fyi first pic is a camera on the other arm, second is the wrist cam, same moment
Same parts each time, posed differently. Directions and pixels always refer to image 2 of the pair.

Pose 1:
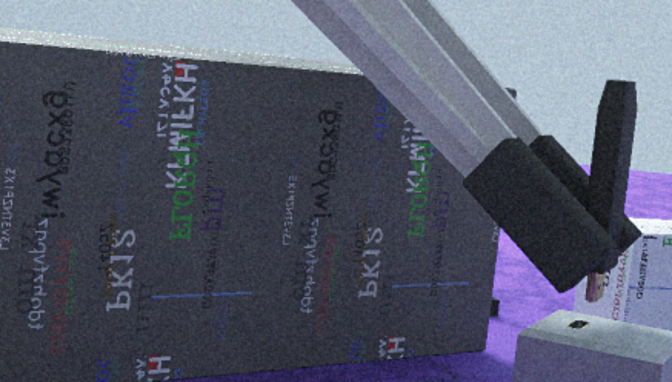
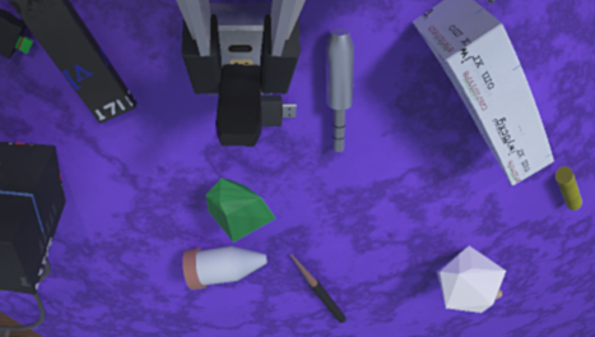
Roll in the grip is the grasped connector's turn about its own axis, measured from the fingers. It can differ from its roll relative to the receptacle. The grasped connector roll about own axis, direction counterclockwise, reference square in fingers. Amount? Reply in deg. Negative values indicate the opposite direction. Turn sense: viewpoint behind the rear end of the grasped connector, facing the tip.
0
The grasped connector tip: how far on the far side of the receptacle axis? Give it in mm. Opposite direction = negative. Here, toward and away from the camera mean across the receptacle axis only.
3
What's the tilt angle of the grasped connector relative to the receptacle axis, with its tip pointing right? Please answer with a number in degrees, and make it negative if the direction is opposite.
1
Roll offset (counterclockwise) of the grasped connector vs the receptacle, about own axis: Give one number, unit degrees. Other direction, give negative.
0
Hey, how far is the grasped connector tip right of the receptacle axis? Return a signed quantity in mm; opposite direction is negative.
0
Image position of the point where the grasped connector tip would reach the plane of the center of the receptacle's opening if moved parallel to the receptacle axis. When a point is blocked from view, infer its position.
(241, 54)

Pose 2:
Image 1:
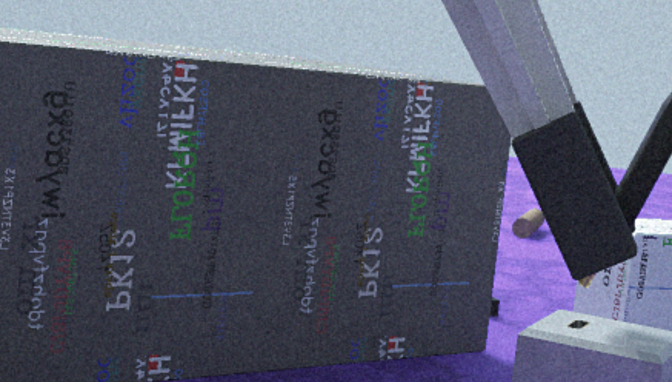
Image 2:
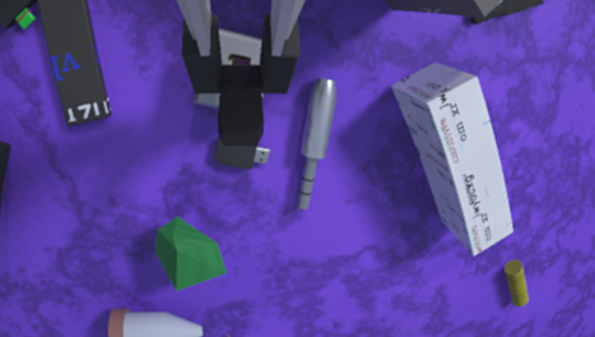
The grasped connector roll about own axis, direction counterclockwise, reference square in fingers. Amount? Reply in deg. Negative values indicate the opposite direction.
0
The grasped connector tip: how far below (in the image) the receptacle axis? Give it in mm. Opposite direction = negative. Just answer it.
0
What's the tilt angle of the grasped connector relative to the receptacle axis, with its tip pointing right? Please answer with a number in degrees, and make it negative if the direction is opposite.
3
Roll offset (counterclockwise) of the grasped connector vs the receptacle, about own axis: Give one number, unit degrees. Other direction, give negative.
15
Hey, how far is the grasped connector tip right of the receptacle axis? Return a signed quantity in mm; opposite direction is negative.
0
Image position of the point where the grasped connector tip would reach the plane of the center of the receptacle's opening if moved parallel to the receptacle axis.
(239, 59)

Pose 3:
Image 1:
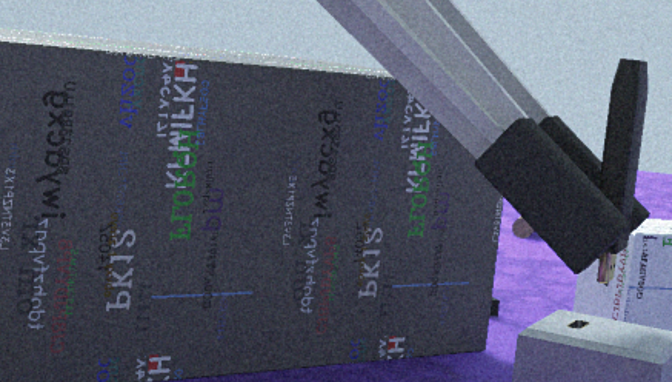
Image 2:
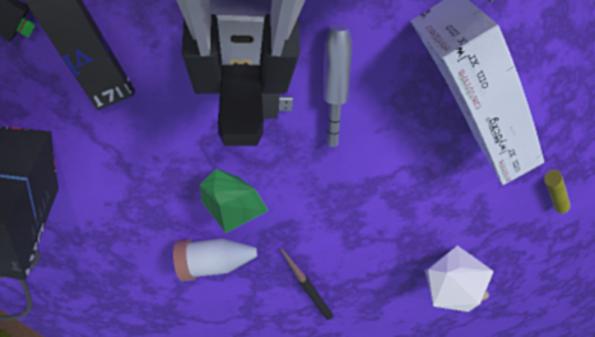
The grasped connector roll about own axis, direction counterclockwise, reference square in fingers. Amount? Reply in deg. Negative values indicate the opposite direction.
0
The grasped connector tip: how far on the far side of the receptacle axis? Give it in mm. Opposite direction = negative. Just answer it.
5
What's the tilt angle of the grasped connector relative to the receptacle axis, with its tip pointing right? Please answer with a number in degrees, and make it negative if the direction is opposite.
0
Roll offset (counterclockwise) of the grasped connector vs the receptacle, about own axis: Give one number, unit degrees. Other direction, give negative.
3
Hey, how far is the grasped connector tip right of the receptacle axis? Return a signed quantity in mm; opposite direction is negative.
0
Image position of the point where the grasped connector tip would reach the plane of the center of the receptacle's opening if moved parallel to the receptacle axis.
(240, 49)
